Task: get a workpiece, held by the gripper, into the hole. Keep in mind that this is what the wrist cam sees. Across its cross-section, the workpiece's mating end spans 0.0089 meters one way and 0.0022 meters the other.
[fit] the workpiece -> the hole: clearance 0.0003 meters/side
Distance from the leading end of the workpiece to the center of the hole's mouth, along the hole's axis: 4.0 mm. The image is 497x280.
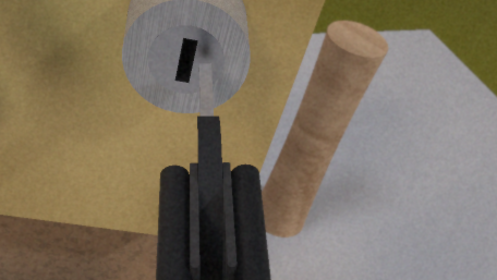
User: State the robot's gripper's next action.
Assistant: Roll the workpiece 12 deg clockwise, as seen from its back end. Move the workpiece 4 mm left. Then slide it straight in.
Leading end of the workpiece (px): x=205, y=75
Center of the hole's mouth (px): x=186, y=61
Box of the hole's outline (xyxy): [174, 37, 198, 82]
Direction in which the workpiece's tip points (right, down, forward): [-0.02, -0.78, 0.62]
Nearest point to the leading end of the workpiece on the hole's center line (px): x=185, y=72
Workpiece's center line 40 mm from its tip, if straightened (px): x=206, y=231
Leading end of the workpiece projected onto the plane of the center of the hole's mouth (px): x=204, y=63
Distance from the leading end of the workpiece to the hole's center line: 4 mm
